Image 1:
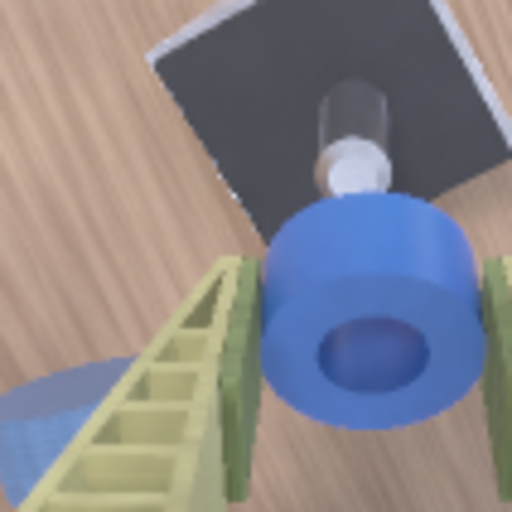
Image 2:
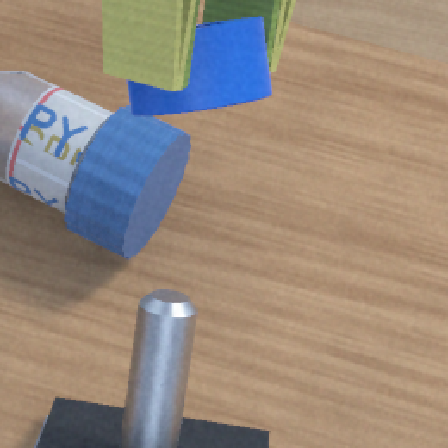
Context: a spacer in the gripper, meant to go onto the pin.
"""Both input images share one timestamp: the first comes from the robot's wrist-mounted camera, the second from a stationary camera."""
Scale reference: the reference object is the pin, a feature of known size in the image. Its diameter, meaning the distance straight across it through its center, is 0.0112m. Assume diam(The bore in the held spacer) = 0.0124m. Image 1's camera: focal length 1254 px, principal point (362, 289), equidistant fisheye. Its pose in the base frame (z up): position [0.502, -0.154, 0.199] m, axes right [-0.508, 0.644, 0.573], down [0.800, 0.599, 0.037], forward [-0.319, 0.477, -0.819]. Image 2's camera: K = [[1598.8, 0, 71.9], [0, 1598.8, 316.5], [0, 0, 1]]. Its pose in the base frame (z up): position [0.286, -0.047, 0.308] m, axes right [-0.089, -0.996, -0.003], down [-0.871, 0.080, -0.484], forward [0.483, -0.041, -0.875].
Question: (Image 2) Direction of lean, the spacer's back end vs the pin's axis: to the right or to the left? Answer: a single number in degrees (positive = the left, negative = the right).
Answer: 16
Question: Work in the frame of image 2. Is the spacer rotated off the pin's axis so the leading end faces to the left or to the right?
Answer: right
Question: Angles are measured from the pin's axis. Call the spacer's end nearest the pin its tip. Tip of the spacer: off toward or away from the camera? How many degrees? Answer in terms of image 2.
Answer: Toward, 8°
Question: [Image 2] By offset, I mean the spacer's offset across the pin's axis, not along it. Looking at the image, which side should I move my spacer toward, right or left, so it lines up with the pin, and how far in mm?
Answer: Left, 1 mm
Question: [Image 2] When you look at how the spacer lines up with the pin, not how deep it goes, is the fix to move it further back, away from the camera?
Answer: Yes
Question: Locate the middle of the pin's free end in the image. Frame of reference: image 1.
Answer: (353, 179)
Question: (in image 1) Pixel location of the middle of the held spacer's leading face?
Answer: (369, 272)
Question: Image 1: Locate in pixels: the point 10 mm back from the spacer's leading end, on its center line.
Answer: (372, 332)
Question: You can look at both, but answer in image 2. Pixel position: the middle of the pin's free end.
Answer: (169, 296)
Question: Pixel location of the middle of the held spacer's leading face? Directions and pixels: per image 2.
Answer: (201, 105)
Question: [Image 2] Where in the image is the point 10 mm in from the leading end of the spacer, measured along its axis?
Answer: (193, 48)
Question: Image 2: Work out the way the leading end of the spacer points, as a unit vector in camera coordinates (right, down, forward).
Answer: [0.15, 0.97, 0.19]
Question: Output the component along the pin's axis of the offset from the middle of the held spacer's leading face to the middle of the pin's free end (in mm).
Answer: 37
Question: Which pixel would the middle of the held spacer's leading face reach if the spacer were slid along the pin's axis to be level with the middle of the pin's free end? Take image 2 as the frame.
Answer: (173, 302)
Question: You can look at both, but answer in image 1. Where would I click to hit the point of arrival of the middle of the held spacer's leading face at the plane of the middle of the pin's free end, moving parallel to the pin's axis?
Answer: (368, 165)
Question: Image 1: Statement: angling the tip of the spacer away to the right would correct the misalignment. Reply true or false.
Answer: true
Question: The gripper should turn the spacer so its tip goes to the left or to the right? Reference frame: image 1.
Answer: So the tip goes to the right.
